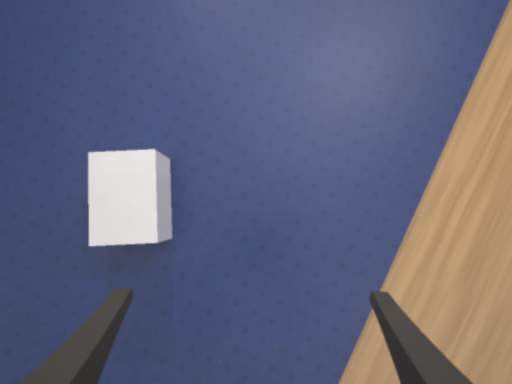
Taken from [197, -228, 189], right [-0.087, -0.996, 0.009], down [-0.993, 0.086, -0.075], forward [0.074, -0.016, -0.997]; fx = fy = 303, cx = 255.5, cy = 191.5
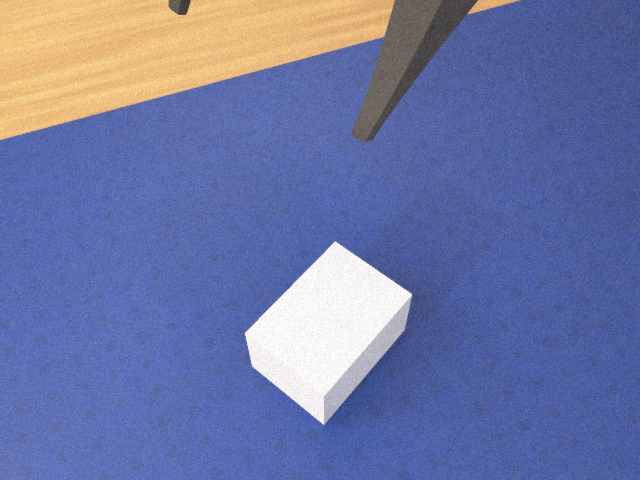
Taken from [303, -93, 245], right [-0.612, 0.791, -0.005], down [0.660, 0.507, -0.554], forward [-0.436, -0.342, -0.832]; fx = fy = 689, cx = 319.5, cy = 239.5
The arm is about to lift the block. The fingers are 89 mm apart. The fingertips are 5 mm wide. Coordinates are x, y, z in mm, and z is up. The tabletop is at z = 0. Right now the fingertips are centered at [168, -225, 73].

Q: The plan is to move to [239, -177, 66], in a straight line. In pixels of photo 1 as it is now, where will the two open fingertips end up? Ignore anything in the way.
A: [13, 123] and [229, 127]

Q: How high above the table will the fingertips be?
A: 66 mm

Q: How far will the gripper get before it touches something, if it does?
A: All the way

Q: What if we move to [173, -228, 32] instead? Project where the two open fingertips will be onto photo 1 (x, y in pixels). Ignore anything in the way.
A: [168, 260] and [342, 263]
